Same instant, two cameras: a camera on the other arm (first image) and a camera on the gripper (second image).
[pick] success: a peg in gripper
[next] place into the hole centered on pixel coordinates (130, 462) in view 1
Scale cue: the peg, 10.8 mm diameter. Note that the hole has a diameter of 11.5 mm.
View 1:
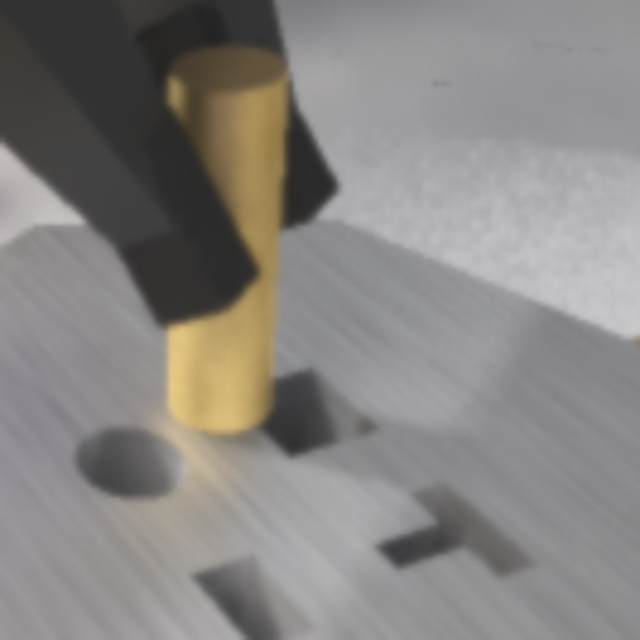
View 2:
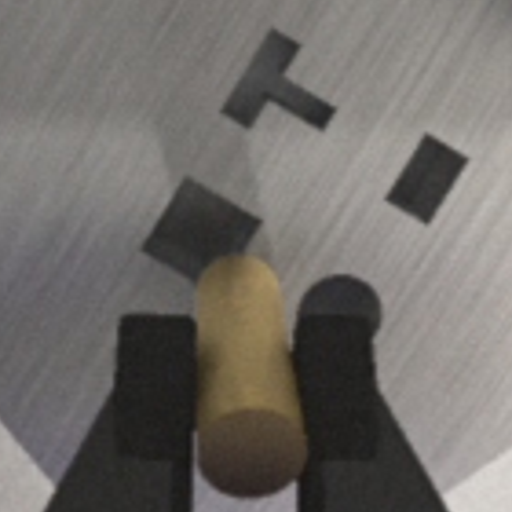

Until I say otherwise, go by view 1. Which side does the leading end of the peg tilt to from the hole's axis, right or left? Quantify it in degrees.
7 degrees right
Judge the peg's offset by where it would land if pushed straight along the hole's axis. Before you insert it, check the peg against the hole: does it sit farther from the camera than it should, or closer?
Farther
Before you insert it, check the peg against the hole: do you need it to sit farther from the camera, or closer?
Closer
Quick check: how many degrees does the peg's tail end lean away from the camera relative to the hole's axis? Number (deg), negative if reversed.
2
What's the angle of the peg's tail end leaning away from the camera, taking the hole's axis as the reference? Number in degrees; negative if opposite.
2
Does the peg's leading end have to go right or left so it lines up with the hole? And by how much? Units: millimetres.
8 mm left
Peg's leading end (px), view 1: (219, 402)
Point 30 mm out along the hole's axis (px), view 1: (166, 223)
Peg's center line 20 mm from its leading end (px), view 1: (223, 245)
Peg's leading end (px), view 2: (237, 292)
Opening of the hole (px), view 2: (339, 315)
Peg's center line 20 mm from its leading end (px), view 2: (243, 362)
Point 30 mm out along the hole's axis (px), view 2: (372, 399)
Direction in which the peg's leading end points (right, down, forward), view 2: [-0.01, -0.18, 0.98]
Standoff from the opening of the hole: 1 mm
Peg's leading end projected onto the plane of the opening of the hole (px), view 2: (237, 290)
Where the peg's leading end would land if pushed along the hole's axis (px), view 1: (218, 408)
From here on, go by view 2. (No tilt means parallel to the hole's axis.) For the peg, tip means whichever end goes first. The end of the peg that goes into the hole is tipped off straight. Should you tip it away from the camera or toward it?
away
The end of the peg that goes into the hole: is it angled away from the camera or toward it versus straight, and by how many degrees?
Toward the camera, 7°
